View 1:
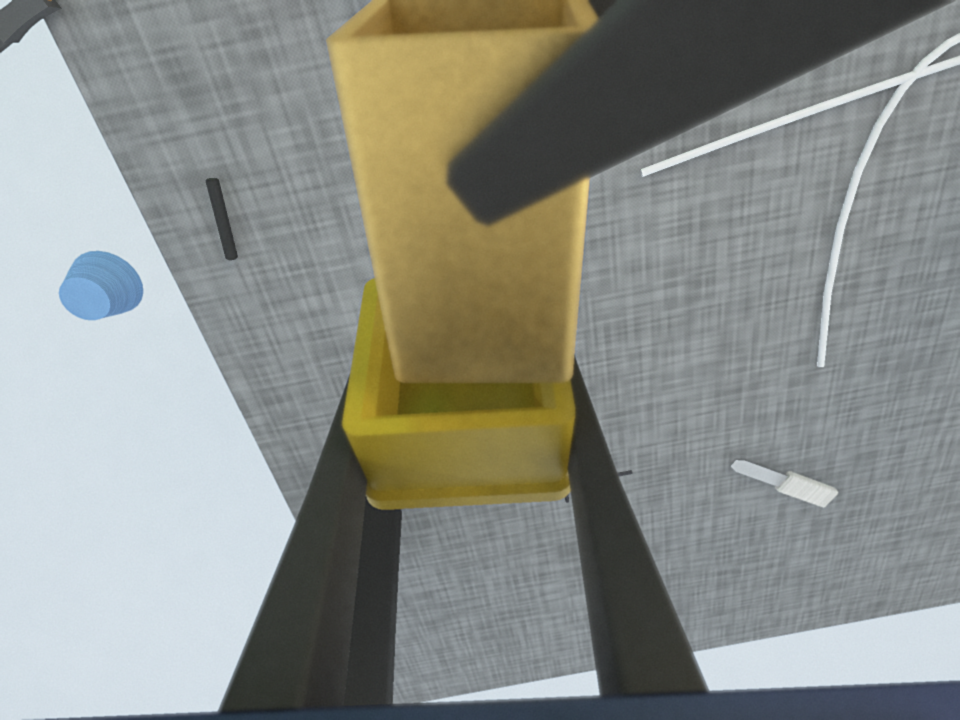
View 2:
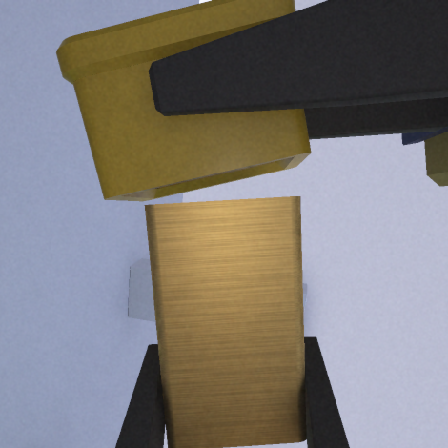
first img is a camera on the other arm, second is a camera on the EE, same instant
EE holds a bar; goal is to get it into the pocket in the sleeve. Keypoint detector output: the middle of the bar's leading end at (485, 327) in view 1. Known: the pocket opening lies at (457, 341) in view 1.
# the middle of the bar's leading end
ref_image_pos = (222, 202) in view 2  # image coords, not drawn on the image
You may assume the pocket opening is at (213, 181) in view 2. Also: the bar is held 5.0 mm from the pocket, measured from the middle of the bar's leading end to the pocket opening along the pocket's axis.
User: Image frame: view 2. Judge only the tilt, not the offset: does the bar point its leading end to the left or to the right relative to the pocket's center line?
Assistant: Right

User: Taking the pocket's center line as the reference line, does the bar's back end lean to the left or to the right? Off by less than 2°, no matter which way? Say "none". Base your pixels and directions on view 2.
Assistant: Left

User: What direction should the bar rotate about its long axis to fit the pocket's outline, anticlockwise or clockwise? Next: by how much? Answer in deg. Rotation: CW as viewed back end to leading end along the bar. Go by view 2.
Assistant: 3.9° anticlockwise

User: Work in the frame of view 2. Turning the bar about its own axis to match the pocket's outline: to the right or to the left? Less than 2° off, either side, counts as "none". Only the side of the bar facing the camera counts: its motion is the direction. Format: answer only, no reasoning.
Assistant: Left

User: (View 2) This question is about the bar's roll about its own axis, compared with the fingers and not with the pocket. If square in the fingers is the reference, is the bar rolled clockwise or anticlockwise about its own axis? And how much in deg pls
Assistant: 3.9° clockwise

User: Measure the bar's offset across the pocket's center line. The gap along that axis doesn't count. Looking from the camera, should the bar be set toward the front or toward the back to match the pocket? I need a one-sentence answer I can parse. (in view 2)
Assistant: It should be set toward the back.

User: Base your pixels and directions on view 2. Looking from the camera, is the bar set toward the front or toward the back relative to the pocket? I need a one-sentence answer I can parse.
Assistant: It is set toward the front.

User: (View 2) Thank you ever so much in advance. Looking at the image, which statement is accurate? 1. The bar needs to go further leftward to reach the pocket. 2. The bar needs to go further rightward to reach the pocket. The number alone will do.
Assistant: 1
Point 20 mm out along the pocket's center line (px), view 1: (447, 261)
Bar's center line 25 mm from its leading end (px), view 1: (479, 200)
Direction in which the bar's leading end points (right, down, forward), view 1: [0.05, 0.75, 0.66]
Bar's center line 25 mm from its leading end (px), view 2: (229, 315)
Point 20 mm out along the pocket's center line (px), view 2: (232, 268)
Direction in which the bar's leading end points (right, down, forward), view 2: [-0.06, -0.97, -0.24]
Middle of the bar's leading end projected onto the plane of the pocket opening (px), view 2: (217, 178)
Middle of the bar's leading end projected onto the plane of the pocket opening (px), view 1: (487, 344)

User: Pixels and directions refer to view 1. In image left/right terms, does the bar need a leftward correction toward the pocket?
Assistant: Yes

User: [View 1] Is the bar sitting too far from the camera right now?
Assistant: No

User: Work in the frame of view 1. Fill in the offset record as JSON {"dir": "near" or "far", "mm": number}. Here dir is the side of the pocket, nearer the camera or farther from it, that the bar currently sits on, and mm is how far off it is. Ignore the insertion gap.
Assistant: {"dir": "near", "mm": 1.6}
